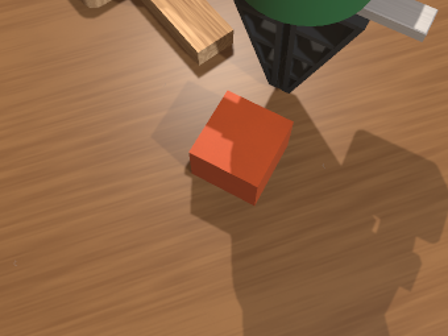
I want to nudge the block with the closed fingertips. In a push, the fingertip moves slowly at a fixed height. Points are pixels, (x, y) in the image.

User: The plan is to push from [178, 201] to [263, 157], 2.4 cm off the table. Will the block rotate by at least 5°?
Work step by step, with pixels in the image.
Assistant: In the image, it goes mostly right.
The center of mass is at [241, 148]. Projected to the push's height, it's at [241, 141].
The push's line passes below the center of mass.
Pushing right, below the center of mass, turns it counterclockwise.
Answer: Yes
